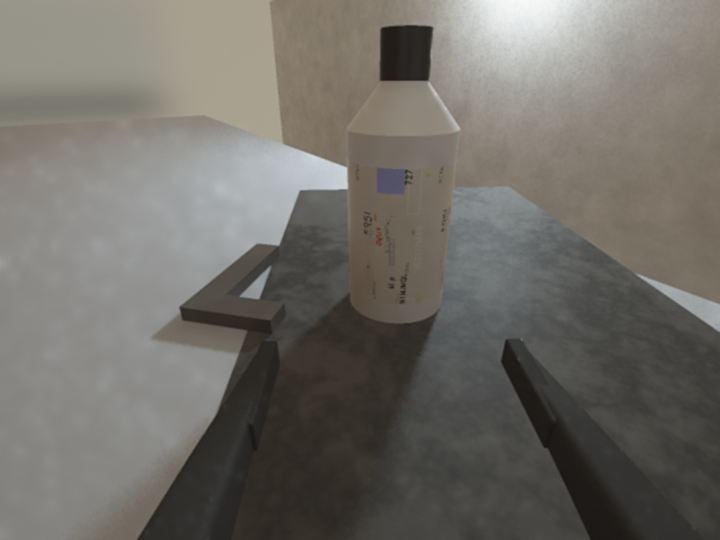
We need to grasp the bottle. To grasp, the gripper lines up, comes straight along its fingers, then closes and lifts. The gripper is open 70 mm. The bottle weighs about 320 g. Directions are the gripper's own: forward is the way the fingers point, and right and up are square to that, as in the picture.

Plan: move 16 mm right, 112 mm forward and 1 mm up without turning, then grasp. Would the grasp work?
No.

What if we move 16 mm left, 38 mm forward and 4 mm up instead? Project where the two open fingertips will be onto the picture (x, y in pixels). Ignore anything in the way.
[254, 281] and [431, 280]

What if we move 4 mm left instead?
[267, 352] and [490, 350]
